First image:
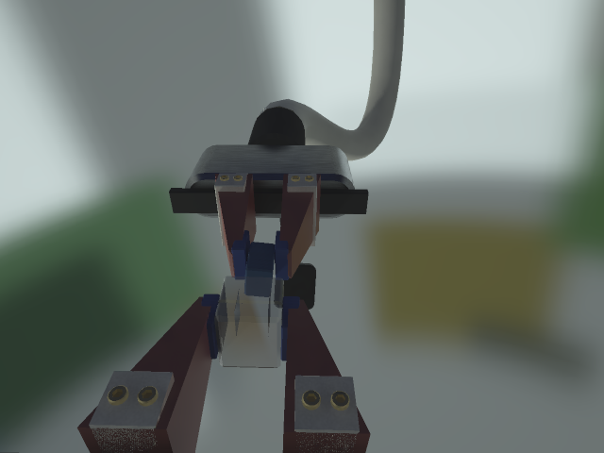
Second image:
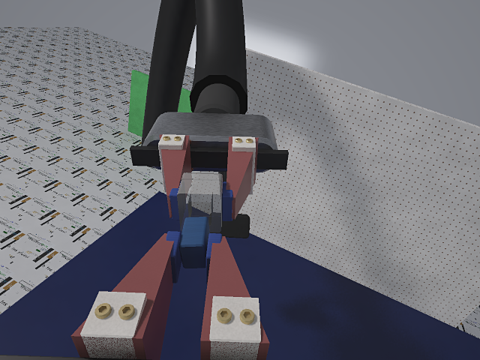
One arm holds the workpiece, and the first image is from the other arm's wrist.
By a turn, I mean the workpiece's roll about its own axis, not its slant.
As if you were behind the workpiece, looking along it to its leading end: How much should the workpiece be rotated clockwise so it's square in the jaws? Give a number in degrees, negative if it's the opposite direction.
+7
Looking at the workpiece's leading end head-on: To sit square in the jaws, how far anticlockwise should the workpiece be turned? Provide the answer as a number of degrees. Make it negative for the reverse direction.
+7
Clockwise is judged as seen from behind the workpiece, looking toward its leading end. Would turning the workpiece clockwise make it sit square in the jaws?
Yes
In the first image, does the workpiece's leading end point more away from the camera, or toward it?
Toward
